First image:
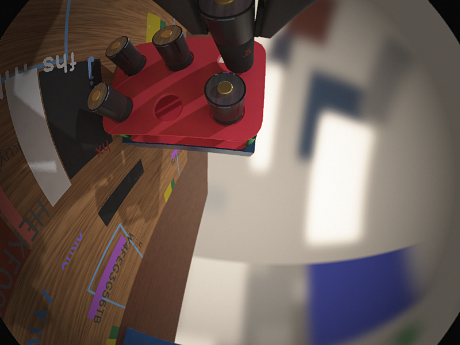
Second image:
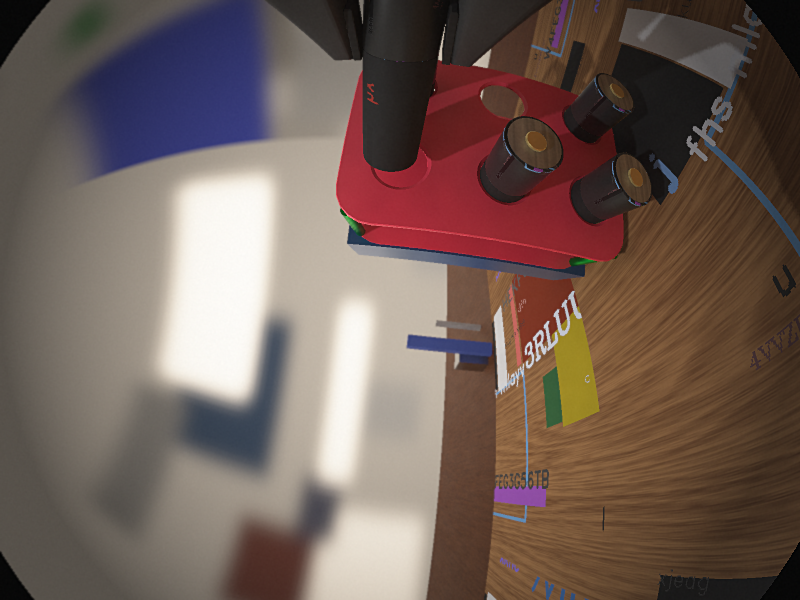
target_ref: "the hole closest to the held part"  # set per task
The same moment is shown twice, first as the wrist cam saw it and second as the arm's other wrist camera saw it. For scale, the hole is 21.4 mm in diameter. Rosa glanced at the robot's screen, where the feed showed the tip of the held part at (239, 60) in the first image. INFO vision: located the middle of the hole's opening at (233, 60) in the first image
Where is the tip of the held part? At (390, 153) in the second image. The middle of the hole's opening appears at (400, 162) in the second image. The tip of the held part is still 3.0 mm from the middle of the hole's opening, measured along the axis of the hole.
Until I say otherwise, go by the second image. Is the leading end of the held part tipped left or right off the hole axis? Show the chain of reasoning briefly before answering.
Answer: Leading end at (390, 153)
50 mm back along its center line: (402, 35)
If it were straight, that would be at (380, 61)
The difference has a component of 23.8 px right
At about 4.0 px/mm, that's 23.8 / 4.0 = 6.0 mm
Its back end leans asin(6.0 / 50) = 7° that way, so its leading end points left
Answer: Left
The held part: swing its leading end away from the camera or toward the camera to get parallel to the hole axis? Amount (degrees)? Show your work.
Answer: Leading end at (390, 153)
50 mm back along its center line: (402, 35)
If it were straight, that would be at (380, 61)
The difference has a component of 30.8 px away from the camera
At about 2.25 px/mm, that's 30.8 / 2.25 = 13.7 mm
Its back end leans asin(13.7 / 50) = 16° that way, so its leading end points toward the camera
Answer: Away, 16°
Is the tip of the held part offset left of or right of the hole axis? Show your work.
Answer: Leading end at (390, 153), hole at (400, 162)
Gap along the axis ≈ 3.0 mm
Pushed straight in, it lands at (390, 156)
Its miss has a component of 9.8 px left
Scale that way ≈ 2.54 px/mm
Offset = 9.8 / 2.54 = 3.9 mm
Answer: Left
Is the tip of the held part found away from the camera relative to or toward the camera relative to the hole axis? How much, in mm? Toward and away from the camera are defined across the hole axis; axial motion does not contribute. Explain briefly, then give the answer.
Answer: The second image: leading end at (390, 153), hole at (400, 162)
The first image: leading end at (239, 60), hole at (233, 60)
Let g be the gap along the axis, d the offset away from the second image's camera, and s the offset to the right in the second image
s ≈ -3.9 mm
In the second image it looks 3.9 mm out along the axis: 0.45 g + 0.89 d + 0.03 s = 3.9
In the first image it looks -0.2 mm out along the axis: 0.62 g - 0.78 d - 0.06 s = -0.2
Solving: g = 3.0 mm, d = 3.0 mm
Answer: Away, 3.0 mm
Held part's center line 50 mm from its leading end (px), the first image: (231, 24)
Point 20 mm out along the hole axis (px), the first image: (233, 43)
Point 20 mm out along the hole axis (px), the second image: (400, 136)
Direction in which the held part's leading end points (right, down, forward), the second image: [-0.08, 0.24, 0.97]
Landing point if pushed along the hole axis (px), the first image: (238, 63)
